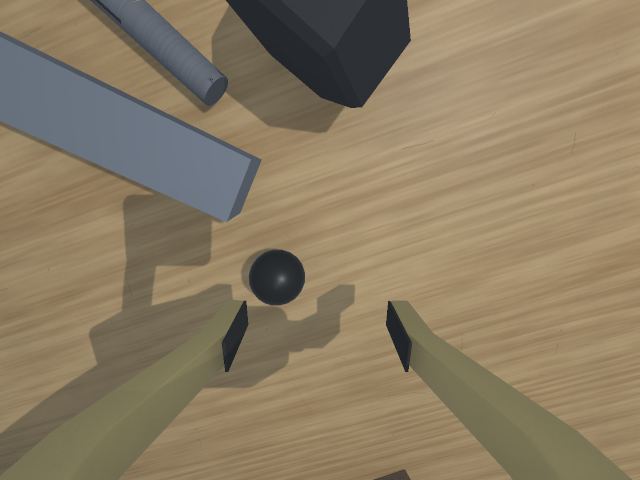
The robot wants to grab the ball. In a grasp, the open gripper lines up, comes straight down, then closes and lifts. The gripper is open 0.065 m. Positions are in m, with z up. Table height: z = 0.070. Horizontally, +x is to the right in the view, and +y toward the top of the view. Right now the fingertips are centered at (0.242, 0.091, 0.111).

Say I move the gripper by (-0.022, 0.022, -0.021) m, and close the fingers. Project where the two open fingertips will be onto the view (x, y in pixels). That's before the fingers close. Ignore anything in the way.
(213, 253) and (338, 253)

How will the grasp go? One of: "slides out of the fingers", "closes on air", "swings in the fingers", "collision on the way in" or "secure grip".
slides out of the fingers

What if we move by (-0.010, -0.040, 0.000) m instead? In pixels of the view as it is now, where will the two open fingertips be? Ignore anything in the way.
(234, 380) and (361, 380)

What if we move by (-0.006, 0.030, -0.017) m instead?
(238, 239) and (370, 240)
